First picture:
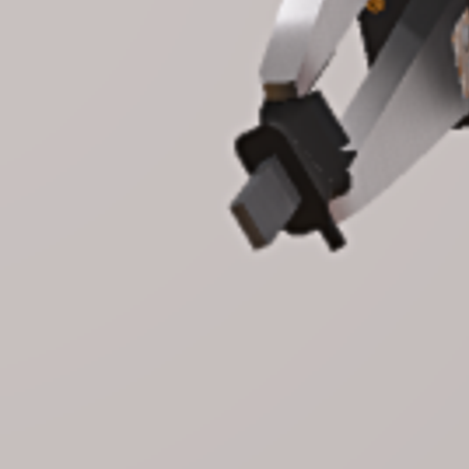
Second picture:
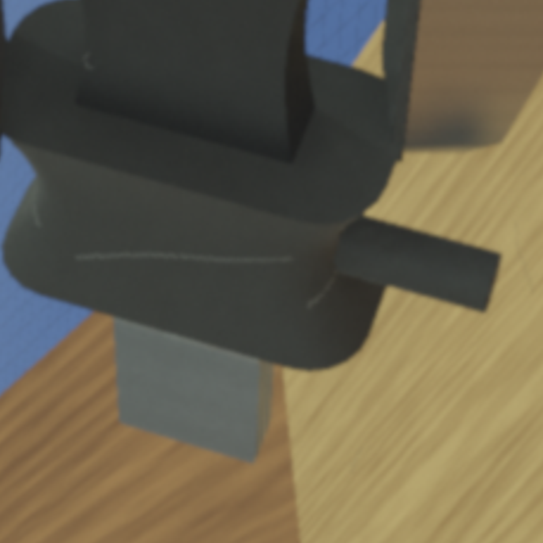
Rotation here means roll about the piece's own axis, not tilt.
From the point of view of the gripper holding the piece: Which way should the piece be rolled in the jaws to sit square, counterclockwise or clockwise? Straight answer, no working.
Counterclockwise
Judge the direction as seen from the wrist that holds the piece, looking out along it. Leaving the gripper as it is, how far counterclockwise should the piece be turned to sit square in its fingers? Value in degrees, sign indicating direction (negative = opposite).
19
